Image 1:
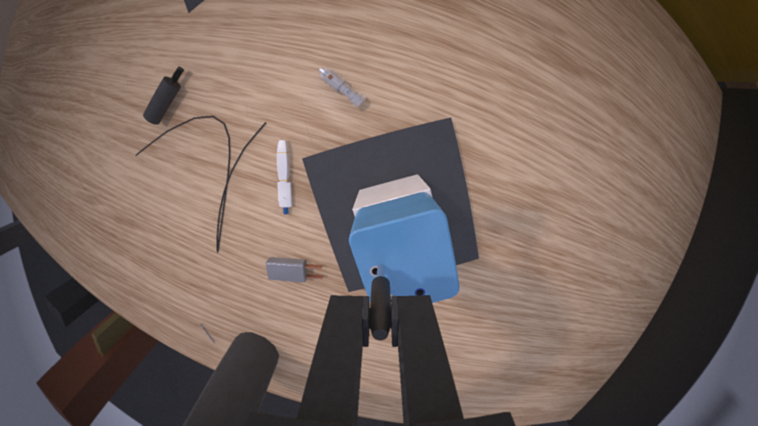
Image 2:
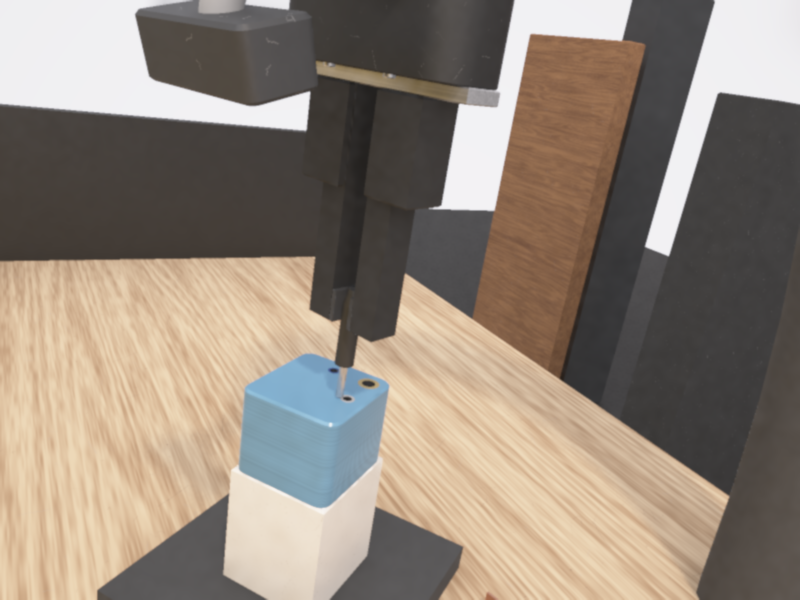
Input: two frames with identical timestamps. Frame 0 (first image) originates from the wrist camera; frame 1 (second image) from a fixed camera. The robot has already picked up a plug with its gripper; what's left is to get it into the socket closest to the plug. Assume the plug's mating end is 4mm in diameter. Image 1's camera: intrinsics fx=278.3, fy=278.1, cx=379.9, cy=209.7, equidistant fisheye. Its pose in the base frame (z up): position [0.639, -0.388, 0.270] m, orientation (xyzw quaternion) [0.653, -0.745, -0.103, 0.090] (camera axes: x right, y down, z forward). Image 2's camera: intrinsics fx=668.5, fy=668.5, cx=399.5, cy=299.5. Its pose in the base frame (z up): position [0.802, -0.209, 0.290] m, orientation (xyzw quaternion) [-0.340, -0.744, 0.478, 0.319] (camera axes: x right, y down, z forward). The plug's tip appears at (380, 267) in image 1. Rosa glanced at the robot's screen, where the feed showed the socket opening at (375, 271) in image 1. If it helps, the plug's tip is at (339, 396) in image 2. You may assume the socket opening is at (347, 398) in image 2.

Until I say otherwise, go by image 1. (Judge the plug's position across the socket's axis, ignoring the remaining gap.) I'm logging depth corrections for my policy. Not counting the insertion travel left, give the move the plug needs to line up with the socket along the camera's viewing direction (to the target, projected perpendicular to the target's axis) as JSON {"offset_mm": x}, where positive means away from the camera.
{"offset_mm": 2.9}

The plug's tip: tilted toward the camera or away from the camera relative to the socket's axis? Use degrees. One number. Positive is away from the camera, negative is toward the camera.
-0.6
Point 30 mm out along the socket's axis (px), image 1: (374, 301)
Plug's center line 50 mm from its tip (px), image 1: (380, 325)
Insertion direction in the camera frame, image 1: [0.00, -0.27, 0.96]
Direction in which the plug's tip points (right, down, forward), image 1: [0.01, -0.28, 0.96]
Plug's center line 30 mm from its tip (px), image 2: (347, 340)
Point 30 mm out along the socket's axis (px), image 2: (355, 342)
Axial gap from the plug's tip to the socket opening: 0.6 mm
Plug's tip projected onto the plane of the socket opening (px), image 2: (339, 397)
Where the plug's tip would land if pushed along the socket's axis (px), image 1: (380, 266)
